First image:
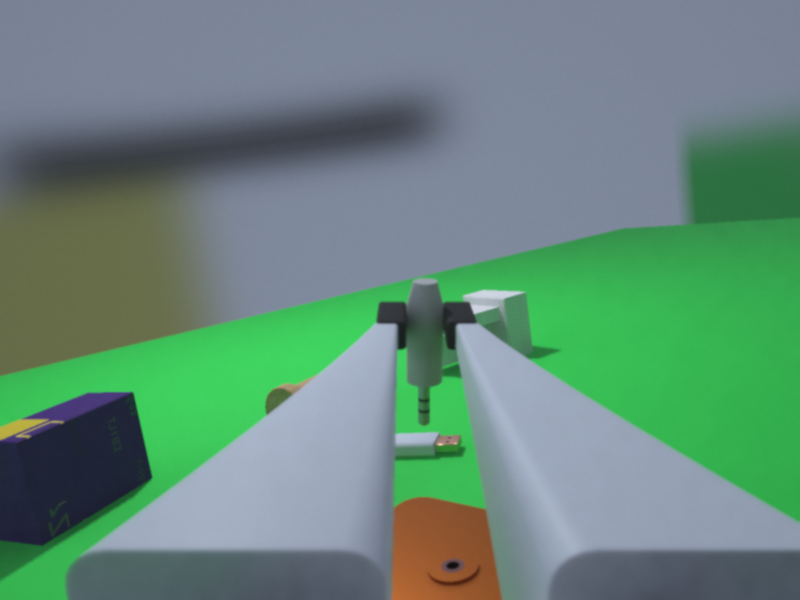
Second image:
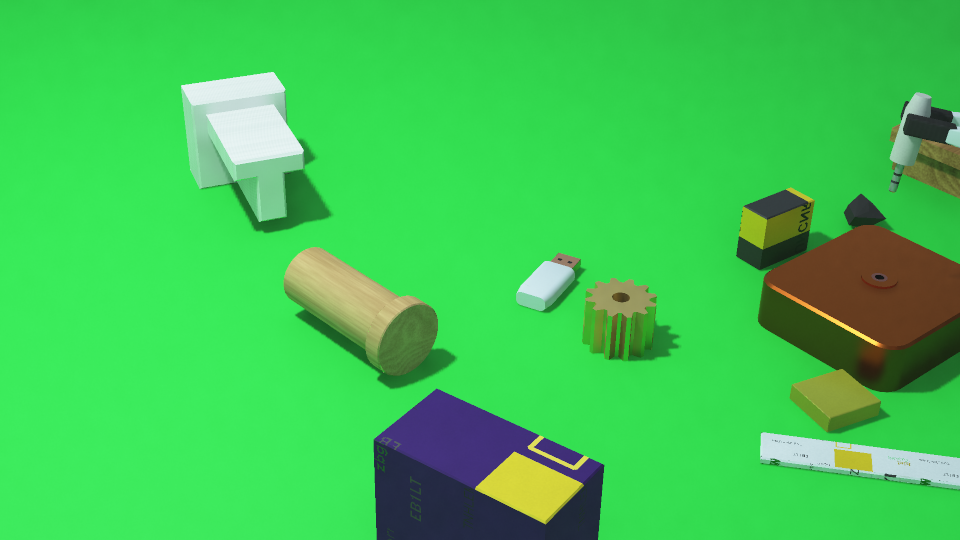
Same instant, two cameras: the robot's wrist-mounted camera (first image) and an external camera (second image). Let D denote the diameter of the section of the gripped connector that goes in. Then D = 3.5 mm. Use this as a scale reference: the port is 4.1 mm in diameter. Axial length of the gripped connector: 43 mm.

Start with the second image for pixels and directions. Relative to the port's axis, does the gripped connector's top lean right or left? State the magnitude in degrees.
6° right
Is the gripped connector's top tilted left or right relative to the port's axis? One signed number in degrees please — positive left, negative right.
-6
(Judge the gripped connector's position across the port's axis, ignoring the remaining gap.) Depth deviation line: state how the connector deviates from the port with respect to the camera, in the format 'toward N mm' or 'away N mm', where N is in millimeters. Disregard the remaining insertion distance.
toward 2.8 mm
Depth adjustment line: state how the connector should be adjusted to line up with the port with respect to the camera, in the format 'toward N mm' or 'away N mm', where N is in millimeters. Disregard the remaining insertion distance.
away 2.8 mm
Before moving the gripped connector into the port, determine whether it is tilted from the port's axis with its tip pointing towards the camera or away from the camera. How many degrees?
9° towards
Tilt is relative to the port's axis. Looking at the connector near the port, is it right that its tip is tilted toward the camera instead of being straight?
Yes
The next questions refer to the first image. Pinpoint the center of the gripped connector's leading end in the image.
(423, 423)
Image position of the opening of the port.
(452, 565)
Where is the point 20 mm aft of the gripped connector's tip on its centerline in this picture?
(424, 360)
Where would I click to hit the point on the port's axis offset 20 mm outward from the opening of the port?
(444, 504)
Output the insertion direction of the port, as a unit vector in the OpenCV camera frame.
[0.14, 0.98, 0.16]
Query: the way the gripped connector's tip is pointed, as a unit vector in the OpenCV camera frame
[0.00, 0.96, 0.28]
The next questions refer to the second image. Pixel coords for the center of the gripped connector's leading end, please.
(892, 191)
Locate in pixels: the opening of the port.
(879, 277)
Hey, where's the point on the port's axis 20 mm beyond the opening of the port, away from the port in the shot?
(887, 238)
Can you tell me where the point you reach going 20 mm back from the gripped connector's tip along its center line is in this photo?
(906, 147)
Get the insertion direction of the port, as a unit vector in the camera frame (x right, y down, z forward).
[-0.02, 0.85, 0.53]
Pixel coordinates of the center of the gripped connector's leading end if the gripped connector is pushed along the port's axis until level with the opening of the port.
(874, 279)
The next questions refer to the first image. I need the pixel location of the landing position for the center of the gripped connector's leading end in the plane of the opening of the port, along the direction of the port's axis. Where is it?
(444, 562)
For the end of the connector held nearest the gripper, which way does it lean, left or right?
right
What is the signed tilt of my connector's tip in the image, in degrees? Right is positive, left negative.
-8°
